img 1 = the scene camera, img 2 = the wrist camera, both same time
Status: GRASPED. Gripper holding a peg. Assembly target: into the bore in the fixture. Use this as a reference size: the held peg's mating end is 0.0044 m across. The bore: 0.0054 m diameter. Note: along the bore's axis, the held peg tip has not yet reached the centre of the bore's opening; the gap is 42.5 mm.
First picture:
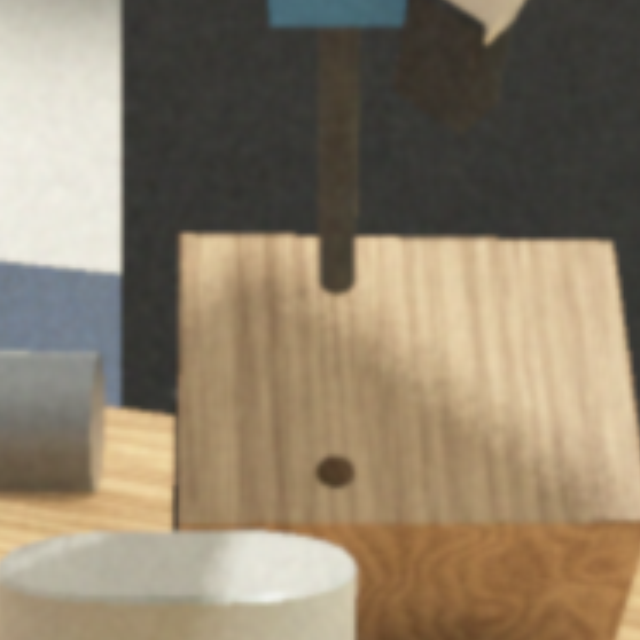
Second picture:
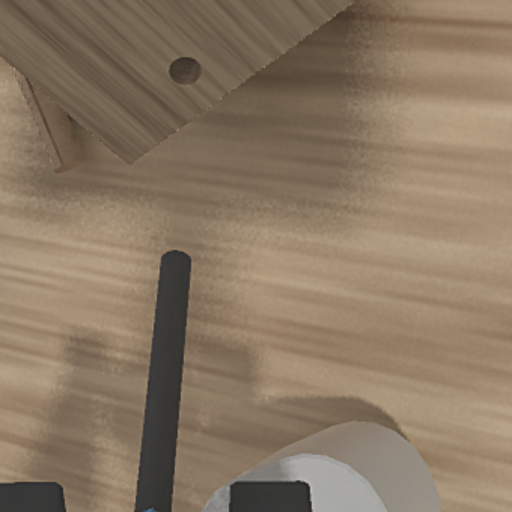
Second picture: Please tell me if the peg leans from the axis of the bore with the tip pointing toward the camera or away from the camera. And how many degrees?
toward, 1 degree

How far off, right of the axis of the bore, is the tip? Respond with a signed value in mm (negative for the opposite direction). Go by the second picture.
0

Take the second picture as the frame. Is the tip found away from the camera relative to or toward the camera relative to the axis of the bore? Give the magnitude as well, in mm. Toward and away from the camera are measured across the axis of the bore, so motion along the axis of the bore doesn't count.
away, 3 mm

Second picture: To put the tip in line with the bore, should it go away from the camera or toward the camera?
toward

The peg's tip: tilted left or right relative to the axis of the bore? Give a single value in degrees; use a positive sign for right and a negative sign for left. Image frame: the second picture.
2

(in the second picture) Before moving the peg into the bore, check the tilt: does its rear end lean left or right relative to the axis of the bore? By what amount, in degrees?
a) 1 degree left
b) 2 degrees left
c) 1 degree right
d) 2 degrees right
b
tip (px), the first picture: [337, 280]
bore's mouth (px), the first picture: [335, 472]
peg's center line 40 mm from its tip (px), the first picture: [339, 36]
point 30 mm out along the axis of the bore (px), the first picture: [348, 335]
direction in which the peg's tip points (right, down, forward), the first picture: [-0.09, 0.61, 0.79]
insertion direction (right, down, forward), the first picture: [-0.14, 0.60, 0.79]
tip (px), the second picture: [176, 261]
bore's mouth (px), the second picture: [185, 71]
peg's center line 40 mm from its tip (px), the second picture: [154, 496]
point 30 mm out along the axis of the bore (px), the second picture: [181, 189]
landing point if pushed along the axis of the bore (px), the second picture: [181, 84]
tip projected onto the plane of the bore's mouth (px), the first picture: [319, 481]

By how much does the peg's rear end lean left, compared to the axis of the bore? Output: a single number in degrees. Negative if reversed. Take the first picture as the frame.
3

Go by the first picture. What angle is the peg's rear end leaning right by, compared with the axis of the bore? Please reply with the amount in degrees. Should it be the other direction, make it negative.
-3
